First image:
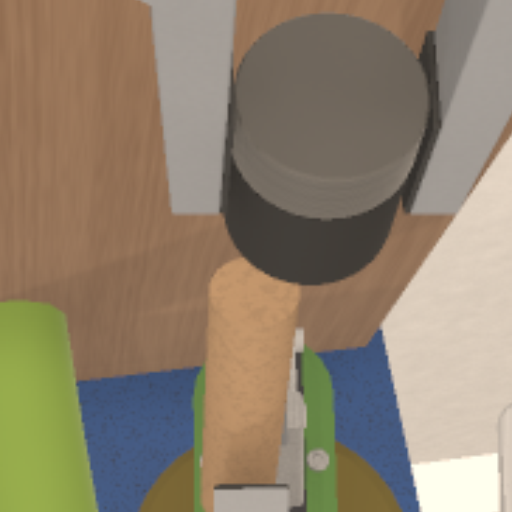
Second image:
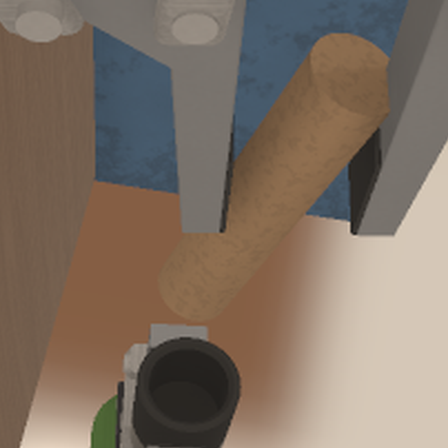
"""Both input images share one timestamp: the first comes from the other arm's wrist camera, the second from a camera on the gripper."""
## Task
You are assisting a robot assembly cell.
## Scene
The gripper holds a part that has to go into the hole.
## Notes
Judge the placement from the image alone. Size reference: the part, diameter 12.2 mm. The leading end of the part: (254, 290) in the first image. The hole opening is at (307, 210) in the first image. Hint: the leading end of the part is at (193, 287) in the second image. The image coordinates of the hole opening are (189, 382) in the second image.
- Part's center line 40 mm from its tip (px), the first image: (240, 452)
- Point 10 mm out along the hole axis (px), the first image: (299, 249)
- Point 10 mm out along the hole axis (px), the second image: (195, 358)
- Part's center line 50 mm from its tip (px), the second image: (342, 92)
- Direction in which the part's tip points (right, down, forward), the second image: [-0.32, 0.40, 0.86]
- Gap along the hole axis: 26.7 mm
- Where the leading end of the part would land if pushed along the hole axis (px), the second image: (177, 361)
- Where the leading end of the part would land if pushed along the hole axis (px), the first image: (269, 193)
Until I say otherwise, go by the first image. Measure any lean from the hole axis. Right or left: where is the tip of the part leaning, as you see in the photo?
left
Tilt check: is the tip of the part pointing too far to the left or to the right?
left
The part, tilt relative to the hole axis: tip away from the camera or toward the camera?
Away
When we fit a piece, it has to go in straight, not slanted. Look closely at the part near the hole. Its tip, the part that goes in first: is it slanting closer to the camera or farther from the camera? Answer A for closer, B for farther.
B
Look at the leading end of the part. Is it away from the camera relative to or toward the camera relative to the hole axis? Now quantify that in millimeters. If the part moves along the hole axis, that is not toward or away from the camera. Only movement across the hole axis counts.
Away, 1.4 mm
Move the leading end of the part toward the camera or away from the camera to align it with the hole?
Toward
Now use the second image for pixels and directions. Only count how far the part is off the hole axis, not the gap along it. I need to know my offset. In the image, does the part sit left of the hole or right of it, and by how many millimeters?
Left of it, 3.0 mm
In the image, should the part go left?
No
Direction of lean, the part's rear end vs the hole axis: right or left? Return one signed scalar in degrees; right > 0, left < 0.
15
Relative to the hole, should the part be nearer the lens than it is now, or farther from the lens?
Nearer
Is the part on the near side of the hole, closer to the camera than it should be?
No
